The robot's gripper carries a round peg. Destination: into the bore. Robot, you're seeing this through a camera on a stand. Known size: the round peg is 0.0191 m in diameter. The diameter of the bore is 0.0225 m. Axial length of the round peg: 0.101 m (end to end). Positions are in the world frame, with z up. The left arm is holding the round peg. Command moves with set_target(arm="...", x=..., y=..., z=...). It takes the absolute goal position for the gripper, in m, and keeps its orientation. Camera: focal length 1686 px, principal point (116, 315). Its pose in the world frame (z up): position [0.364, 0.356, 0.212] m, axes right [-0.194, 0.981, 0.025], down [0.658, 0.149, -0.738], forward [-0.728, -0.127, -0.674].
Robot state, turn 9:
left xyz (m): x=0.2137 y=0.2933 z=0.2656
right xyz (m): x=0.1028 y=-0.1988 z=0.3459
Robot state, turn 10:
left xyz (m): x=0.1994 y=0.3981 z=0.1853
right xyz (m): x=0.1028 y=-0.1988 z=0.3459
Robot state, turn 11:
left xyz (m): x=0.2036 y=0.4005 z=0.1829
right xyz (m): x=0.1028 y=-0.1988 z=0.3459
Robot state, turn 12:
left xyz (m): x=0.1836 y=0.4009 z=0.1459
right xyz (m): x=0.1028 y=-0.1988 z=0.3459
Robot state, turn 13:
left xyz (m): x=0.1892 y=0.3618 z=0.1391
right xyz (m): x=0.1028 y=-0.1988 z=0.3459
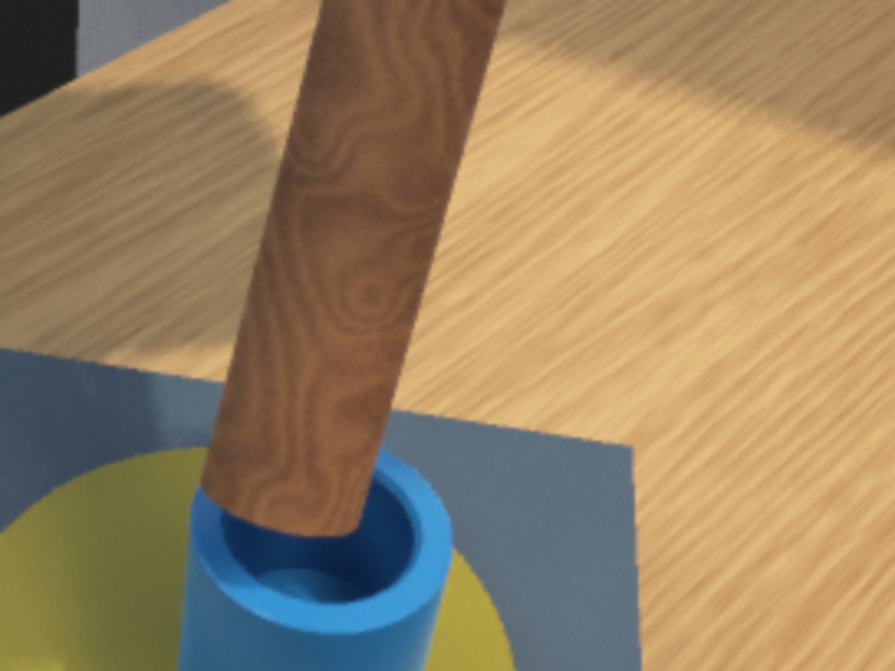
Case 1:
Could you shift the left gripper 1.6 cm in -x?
set_target(arm="left", x=0.1732, y=0.3618, z=0.1391)
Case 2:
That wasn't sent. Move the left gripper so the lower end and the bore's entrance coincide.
set_target(arm="left", x=0.1869, y=0.3671, z=0.1335)
